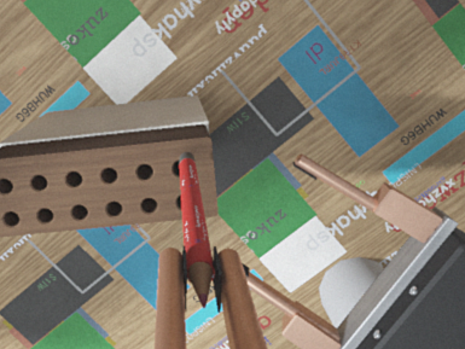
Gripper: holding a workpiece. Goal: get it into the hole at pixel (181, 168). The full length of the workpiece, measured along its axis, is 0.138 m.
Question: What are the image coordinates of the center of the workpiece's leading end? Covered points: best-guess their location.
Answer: [186, 158]

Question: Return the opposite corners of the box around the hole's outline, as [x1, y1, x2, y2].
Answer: [172, 160, 189, 176]

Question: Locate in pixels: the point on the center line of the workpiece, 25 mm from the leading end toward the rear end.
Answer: [188, 172]

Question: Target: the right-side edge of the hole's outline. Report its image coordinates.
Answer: [189, 168]

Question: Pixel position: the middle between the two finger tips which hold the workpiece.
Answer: [199, 263]

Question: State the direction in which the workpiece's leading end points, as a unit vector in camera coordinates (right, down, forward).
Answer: [0.03, -0.21, 0.98]

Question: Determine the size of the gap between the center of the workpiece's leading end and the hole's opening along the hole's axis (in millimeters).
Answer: 8.9 mm

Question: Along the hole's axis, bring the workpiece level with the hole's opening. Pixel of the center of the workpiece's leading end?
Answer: [186, 154]

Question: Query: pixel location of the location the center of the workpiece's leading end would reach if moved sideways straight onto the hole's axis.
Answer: [181, 173]

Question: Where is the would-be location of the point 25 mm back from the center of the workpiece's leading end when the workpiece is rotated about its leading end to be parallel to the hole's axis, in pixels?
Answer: [188, 172]

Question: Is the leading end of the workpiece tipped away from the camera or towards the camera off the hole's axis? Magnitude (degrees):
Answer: 0.0°

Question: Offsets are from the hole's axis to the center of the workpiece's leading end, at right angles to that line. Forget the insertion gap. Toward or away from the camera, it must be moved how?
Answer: Away from the camera

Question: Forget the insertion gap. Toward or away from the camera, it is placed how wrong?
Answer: Too much toward the camera

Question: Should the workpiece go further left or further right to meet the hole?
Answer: left

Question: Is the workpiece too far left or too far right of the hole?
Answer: right

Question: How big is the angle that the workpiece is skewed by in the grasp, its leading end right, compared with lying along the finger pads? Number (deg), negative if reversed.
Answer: 0.0
